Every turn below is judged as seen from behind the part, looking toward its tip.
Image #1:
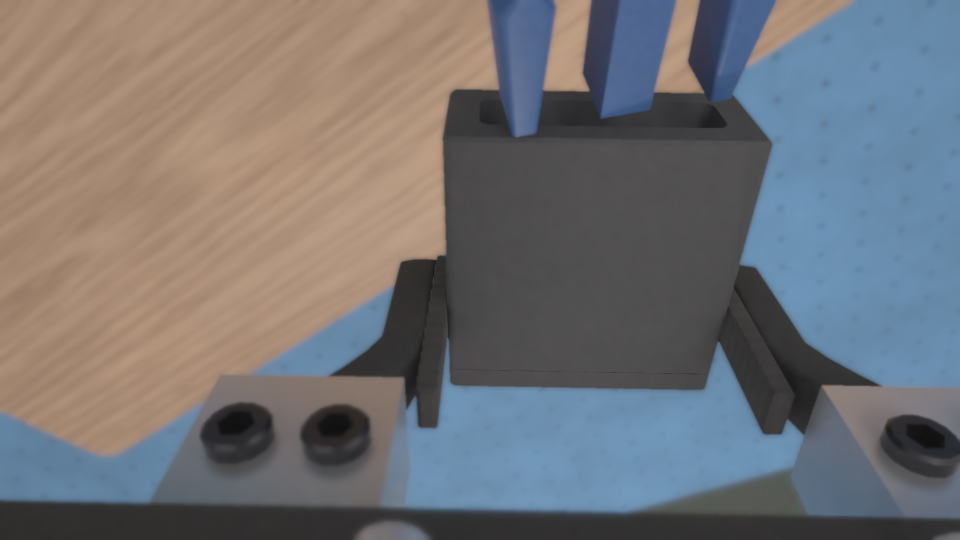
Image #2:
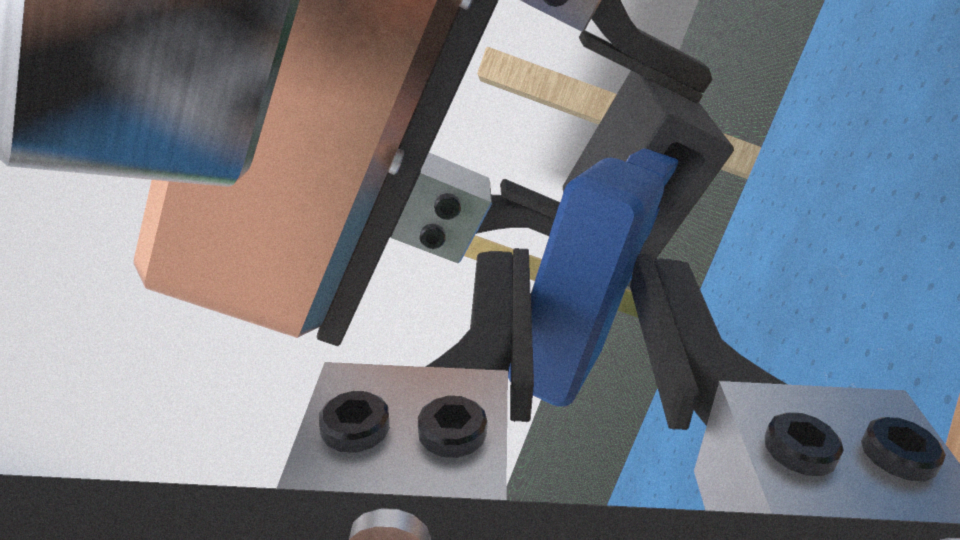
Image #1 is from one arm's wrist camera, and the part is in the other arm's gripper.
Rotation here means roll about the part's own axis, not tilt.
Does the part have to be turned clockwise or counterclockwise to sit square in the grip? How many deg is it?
Counterclockwise, 13 deg
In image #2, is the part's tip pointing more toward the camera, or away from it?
Away
